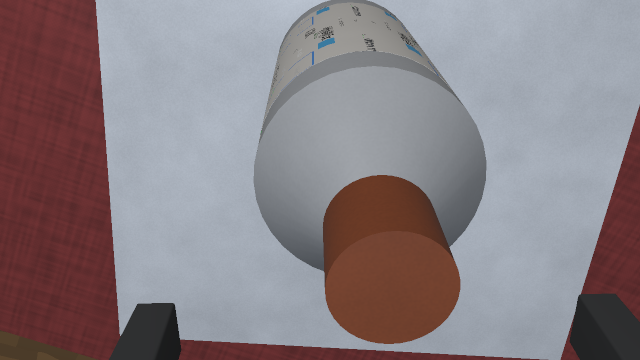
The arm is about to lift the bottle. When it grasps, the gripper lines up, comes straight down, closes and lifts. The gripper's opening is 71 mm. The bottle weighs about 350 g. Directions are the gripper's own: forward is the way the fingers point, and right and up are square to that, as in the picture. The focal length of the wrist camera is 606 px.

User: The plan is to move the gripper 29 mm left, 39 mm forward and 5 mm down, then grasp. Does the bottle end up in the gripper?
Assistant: No.
